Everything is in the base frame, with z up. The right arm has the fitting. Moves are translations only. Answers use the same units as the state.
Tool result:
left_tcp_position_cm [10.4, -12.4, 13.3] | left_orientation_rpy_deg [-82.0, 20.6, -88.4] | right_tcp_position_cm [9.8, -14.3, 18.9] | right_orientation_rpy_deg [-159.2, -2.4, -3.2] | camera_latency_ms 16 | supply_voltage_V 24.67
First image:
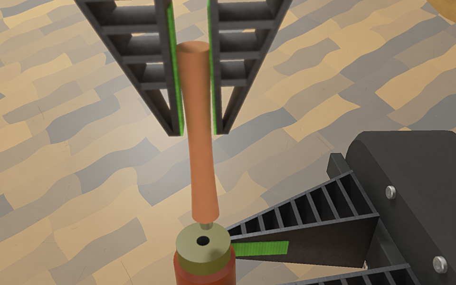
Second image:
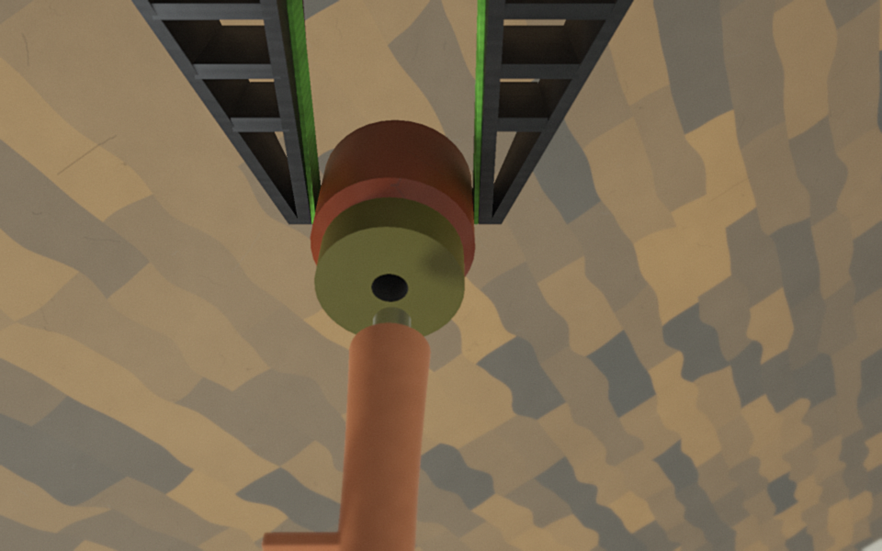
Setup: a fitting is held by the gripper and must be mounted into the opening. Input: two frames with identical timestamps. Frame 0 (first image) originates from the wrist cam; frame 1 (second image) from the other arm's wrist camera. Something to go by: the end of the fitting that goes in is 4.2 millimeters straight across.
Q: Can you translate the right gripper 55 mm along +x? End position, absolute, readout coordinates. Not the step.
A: [15.3, -14.3, 18.9]
